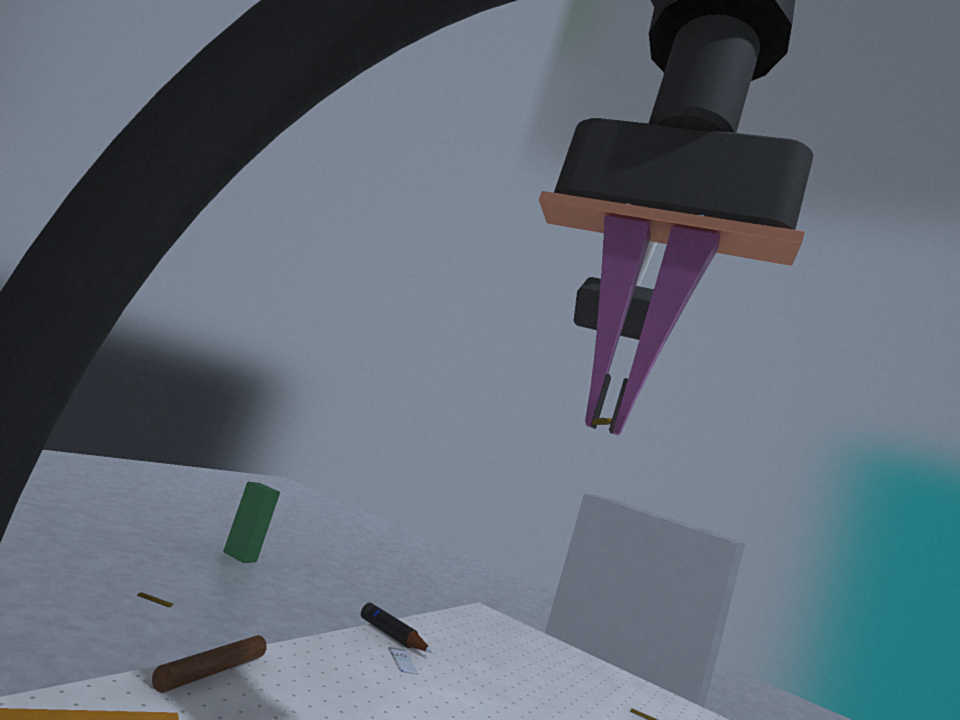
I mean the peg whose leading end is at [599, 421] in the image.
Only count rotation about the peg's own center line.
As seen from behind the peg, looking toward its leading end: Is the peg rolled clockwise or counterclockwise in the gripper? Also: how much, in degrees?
27° clockwise

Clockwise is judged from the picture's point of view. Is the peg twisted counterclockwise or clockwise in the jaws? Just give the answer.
Counterclockwise

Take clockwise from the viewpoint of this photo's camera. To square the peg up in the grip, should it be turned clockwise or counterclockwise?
Clockwise

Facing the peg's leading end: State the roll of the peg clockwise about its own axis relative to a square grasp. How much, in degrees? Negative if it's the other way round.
-27
